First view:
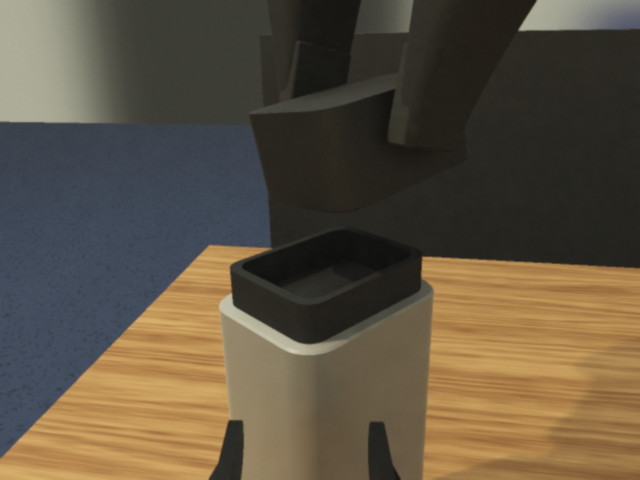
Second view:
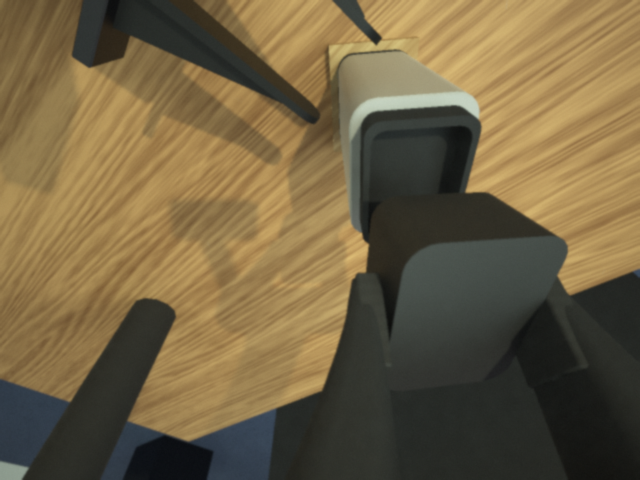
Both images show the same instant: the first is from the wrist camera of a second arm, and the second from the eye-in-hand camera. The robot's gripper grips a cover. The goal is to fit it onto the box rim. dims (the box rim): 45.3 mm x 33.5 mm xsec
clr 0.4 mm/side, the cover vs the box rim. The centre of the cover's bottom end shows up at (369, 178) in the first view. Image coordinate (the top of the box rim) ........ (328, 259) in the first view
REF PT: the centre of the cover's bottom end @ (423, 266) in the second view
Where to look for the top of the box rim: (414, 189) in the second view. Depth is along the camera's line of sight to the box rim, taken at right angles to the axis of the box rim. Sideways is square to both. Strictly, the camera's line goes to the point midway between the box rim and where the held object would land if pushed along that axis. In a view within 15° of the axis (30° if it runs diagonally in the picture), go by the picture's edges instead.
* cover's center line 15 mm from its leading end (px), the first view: (359, 124)
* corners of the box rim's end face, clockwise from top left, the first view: (222, 266), (342, 224), (430, 252), (307, 309)
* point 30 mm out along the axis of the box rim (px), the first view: (326, 148)
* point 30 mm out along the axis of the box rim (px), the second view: (443, 249)
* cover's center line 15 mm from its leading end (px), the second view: (447, 300)
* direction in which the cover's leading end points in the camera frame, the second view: [-0.13, -0.52, 0.85]
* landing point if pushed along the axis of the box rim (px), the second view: (409, 230)
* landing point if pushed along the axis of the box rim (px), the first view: (368, 242)
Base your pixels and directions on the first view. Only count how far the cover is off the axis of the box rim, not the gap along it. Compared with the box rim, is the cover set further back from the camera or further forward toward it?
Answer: Further back
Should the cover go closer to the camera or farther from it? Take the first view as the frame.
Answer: Closer
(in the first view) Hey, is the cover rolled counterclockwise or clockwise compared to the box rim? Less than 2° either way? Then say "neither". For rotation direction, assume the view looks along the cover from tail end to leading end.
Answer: clockwise
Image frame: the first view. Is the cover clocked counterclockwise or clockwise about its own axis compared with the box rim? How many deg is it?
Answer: 5° clockwise
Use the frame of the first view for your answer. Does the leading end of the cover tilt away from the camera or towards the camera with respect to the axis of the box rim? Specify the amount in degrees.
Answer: 1° towards
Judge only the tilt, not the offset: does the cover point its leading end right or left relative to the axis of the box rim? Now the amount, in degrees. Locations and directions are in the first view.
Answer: 11° right
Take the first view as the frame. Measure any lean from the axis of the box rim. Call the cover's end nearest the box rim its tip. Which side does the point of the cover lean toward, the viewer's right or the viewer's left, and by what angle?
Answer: The viewer's right, 11°
